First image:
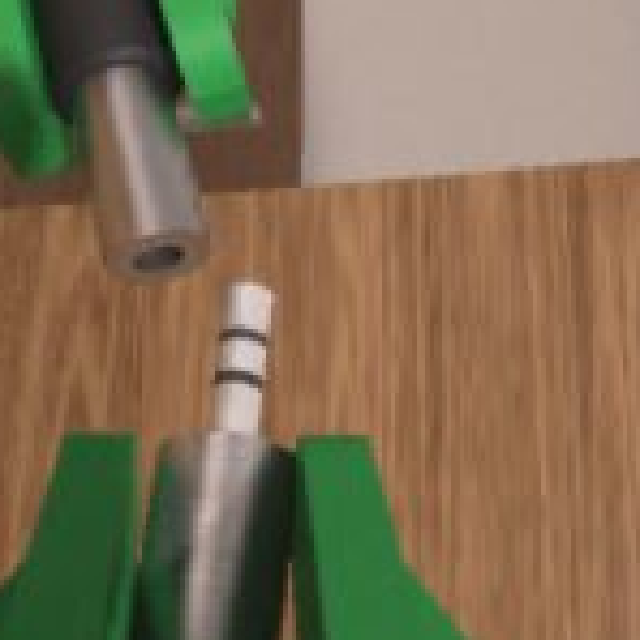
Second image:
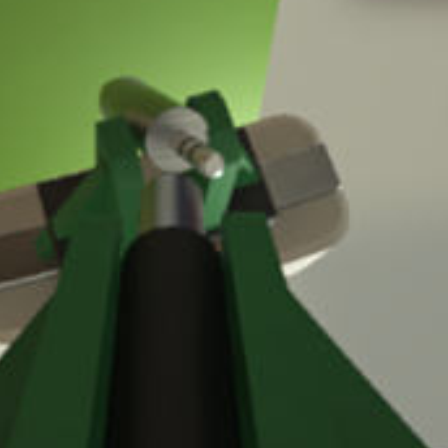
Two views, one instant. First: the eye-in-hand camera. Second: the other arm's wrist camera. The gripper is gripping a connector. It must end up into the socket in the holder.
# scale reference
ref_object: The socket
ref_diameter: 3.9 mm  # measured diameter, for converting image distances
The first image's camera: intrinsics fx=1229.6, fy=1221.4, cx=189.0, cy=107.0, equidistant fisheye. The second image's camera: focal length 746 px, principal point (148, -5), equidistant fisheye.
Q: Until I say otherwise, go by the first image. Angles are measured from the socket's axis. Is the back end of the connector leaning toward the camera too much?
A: Yes
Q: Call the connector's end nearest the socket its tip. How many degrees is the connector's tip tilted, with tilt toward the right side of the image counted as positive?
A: 20°
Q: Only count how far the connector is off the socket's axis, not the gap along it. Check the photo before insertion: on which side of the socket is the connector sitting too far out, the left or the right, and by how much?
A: The right, 5.9 mm
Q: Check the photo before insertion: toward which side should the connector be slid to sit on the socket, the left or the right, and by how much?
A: The left, 5.9 mm
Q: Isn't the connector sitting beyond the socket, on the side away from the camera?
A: Yes
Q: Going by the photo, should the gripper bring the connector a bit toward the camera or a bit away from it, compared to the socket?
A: A bit toward the camera, 3.2 mm.
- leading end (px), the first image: (249, 289)
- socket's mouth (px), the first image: (159, 258)
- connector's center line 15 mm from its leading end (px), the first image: (226, 473)
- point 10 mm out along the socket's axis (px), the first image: (189, 381)
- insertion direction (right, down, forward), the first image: [-0.22, -0.81, 0.55]
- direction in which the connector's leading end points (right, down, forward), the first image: [0.13, -0.77, 0.62]
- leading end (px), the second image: (213, 166)
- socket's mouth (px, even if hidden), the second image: (171, 201)
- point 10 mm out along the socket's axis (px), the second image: (170, 167)
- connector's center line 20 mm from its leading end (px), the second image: (165, 131)
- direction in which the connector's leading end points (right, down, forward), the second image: [0.30, 0.06, -0.95]
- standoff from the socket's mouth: 2.9 mm
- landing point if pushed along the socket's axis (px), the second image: (215, 176)
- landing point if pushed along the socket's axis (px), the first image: (240, 256)
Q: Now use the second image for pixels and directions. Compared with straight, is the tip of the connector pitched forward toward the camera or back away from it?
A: The tip is pitched forward toward the camera.
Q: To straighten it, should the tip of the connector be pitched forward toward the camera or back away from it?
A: The tip should be pitched back away from the camera.
